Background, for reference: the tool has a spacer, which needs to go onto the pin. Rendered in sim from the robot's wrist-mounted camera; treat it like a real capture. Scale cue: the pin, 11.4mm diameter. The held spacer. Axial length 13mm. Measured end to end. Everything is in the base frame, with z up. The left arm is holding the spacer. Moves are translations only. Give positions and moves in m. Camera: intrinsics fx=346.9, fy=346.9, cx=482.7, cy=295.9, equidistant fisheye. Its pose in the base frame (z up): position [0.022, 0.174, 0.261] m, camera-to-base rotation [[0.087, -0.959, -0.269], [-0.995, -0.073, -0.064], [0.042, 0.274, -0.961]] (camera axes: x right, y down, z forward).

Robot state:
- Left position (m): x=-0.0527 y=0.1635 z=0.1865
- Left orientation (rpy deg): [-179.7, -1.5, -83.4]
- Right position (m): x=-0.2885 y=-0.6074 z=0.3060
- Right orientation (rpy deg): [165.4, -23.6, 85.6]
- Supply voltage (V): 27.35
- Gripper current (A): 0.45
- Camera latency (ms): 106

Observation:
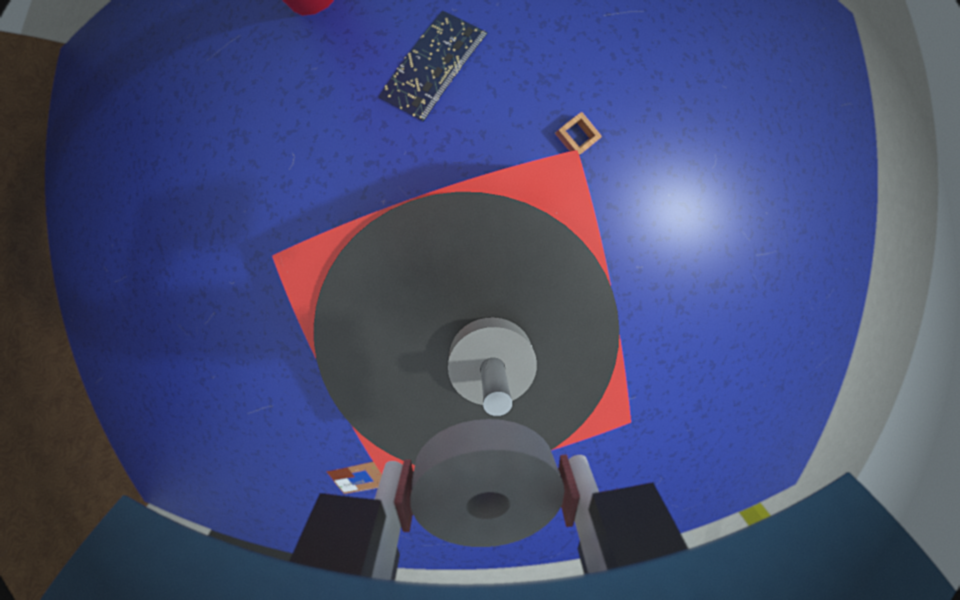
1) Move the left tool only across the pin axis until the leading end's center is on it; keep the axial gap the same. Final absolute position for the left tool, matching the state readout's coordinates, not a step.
x=-0.0520 y=0.1566 z=0.1865
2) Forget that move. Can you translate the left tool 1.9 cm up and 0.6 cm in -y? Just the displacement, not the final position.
x=0.0000 y=-0.0060 z=0.0190
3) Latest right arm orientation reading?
[165.4, -23.6, 85.6]
